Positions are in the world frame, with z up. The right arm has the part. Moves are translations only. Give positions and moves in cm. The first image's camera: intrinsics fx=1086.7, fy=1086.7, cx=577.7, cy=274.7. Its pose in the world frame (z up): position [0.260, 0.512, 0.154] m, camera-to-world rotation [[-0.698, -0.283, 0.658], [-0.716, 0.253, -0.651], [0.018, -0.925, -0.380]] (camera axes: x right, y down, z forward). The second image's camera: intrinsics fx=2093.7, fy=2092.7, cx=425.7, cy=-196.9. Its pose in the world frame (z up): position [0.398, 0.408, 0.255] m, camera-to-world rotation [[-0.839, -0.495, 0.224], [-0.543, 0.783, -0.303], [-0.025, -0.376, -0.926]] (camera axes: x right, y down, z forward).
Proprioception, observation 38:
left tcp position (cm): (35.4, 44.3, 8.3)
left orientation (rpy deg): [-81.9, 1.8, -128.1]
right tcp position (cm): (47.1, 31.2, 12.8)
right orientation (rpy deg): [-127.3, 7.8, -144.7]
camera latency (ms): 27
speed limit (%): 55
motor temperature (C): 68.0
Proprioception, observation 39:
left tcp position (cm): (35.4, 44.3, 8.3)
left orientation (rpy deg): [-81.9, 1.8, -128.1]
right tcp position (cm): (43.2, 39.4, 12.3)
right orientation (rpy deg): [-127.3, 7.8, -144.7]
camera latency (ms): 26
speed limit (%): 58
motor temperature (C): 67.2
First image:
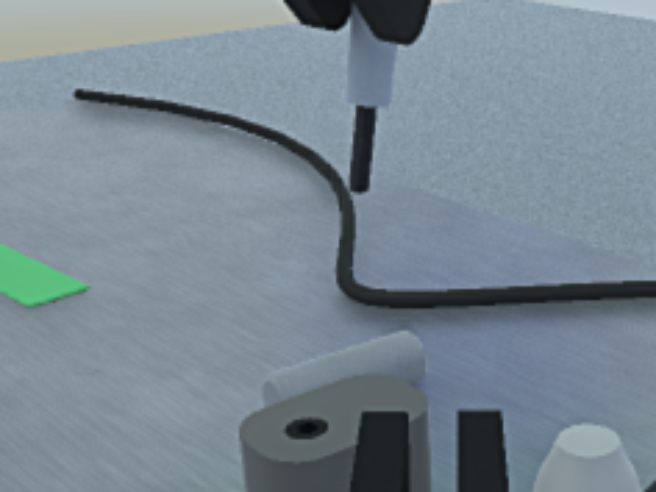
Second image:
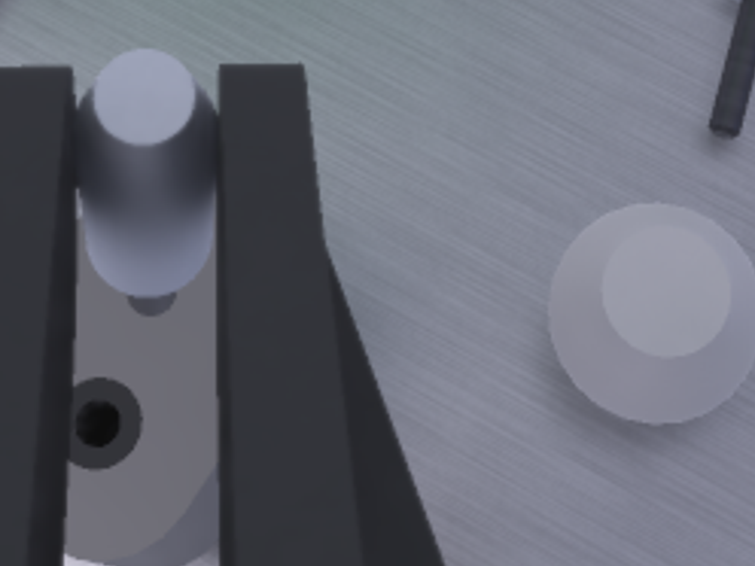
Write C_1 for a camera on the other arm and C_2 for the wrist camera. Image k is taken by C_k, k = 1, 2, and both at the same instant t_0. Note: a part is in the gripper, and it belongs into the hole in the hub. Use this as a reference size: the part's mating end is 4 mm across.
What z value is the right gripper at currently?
12.3 cm

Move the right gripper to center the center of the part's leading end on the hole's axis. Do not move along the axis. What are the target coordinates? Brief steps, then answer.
Now at (43.2, 39.4, 12.3)
Move by (0.8, 1.1, 0.0)
x: 43.2 + 0.8 = 44.0
y: 39.4 + 1.1 = 40.5
z: 12.3 + 0.0 = 12.3
Answer: (44.0, 40.5, 12.3)
